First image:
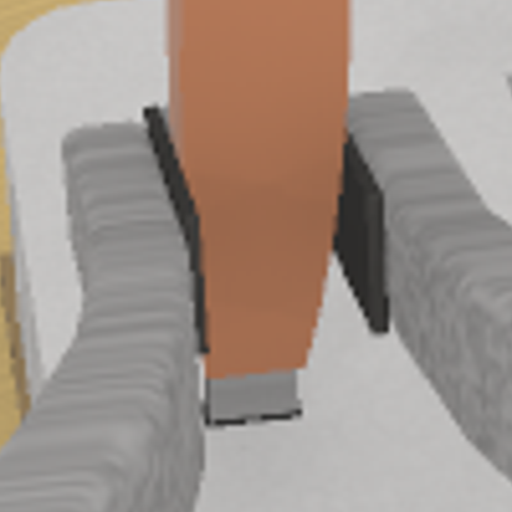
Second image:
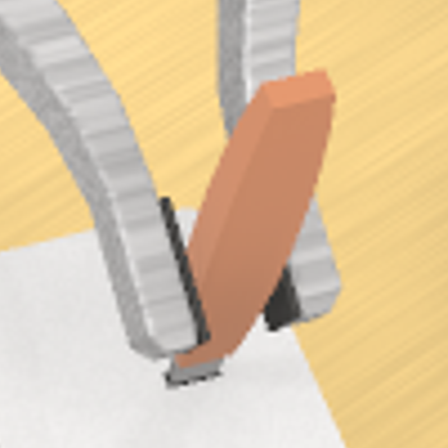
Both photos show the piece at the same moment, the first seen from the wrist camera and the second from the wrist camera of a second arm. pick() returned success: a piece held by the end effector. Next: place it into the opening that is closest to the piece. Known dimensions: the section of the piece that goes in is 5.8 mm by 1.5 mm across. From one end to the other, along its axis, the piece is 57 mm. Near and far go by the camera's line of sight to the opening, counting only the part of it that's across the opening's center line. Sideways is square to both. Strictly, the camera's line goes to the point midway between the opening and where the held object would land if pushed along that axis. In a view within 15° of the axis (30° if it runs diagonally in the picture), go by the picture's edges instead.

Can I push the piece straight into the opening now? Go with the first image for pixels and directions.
Yes. It's lined up and straight, so push it straight in.
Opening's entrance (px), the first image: (251, 409)
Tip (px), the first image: (250, 408)
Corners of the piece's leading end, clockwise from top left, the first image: (205, 404), (291, 395), (296, 412), (209, 422)
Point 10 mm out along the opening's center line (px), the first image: (253, 310)
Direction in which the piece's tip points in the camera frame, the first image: [0.11, 0.74, 0.67]
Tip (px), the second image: (192, 373)
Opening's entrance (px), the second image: (192, 374)
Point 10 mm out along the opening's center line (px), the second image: (208, 331)
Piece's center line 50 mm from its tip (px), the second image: (283, 128)
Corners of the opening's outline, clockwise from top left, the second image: (164, 373), (214, 361), (219, 374), (170, 386)
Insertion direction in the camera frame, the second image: [0.03, 0.45, 0.89]
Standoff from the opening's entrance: 0.2 mm
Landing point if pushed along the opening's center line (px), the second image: (192, 374)
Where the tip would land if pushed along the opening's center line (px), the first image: (250, 410)
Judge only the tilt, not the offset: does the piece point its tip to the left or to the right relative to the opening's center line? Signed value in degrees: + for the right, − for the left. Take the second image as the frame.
0
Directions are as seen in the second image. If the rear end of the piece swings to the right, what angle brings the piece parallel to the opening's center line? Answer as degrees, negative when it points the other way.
0
